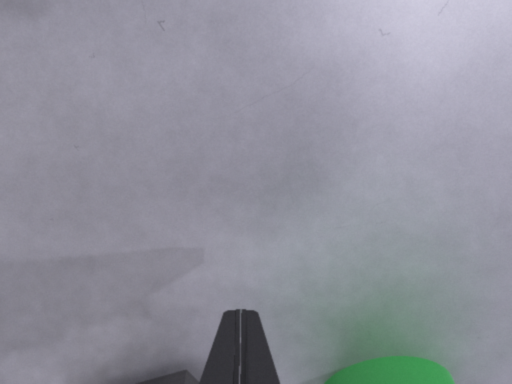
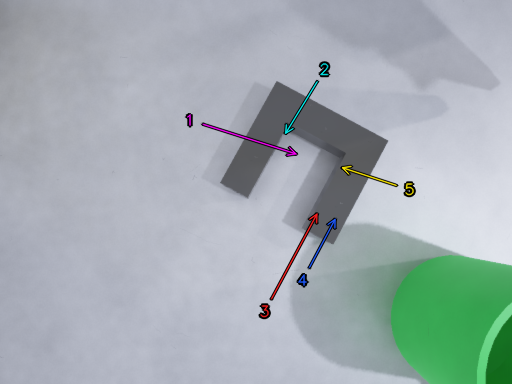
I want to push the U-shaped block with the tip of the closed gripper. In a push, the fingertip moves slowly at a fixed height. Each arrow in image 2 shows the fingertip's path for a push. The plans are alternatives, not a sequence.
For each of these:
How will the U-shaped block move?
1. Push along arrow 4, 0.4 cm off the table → It slides, and turns counterclockwise by about 15° (seen from above).
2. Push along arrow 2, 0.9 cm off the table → It slides, and turns counterclockwise by about 20° (seen from above).
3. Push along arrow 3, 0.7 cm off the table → It slides, and turns counterclockwise by about 10° (seen from above).
